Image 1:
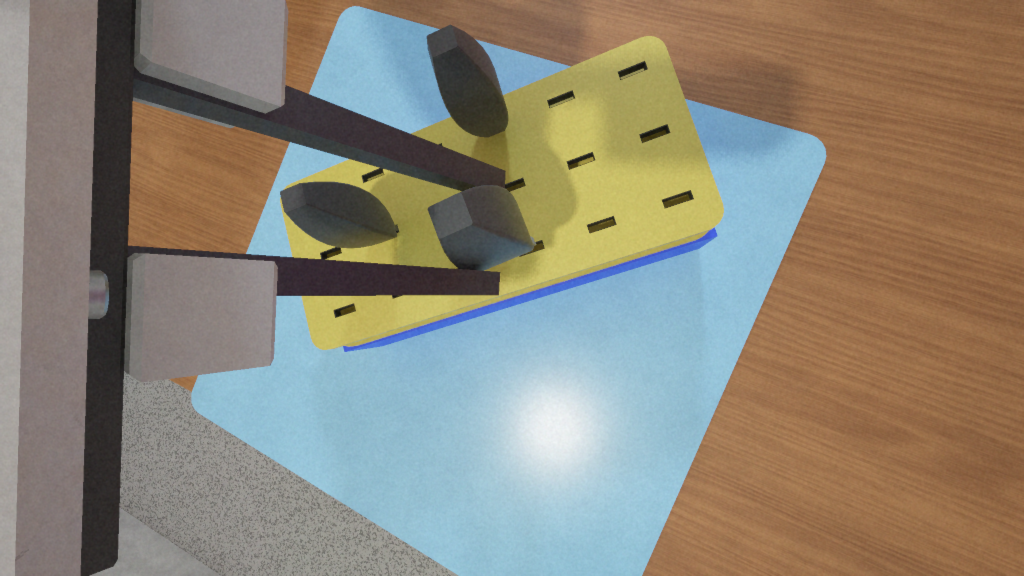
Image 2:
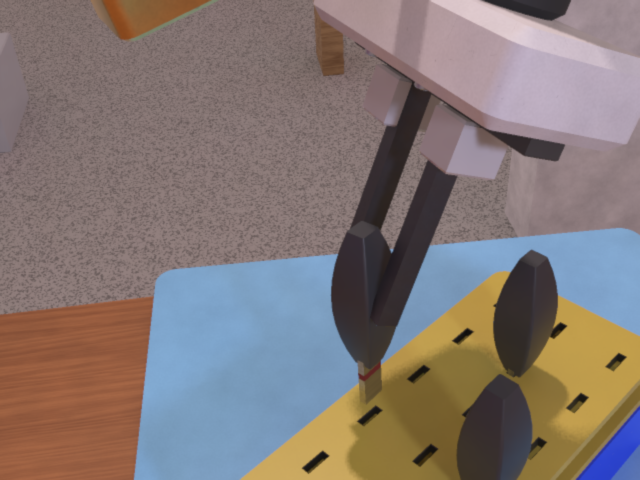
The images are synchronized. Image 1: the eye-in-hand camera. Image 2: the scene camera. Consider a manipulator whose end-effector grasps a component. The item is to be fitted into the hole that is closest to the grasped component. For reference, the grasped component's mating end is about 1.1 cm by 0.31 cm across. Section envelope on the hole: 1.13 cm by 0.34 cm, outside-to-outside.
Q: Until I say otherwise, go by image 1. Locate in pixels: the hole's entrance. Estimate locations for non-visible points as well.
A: (530, 248)

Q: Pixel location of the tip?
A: (523, 246)

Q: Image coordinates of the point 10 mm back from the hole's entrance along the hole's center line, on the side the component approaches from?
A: (526, 244)

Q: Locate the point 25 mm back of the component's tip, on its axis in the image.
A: (509, 240)

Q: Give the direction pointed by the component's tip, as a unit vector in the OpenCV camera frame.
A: [0.23, -0.01, 0.97]

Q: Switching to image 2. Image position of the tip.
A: (371, 396)

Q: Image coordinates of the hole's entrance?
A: (369, 415)

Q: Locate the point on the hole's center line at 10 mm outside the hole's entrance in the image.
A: (369, 399)

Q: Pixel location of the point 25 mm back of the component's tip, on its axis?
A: (368, 350)

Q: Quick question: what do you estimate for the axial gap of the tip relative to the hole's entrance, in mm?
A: 11

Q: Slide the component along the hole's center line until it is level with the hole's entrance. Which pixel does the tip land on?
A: (371, 413)

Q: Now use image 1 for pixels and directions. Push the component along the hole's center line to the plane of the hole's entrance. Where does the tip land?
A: (528, 250)

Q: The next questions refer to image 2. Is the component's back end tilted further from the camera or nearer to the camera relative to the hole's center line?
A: further

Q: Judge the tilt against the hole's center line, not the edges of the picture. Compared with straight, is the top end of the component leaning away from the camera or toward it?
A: Away

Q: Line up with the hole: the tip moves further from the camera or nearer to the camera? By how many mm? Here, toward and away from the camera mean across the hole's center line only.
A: 1 mm nearer

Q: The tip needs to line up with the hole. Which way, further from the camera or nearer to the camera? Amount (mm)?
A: 1 mm nearer

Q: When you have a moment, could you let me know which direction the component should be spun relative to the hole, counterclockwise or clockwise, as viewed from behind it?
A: Clockwise

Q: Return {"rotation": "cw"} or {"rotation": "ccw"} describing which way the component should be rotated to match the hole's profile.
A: {"rotation": "cw"}

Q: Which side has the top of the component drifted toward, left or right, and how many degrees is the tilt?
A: Left, 1.7°

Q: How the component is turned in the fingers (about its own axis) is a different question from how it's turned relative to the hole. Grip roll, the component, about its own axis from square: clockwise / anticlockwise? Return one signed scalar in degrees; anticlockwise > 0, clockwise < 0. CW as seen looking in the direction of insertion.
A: +24.8

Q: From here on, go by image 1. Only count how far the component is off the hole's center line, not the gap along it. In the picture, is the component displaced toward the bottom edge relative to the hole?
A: Yes

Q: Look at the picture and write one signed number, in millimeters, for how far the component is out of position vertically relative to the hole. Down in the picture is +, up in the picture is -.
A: +1 mm
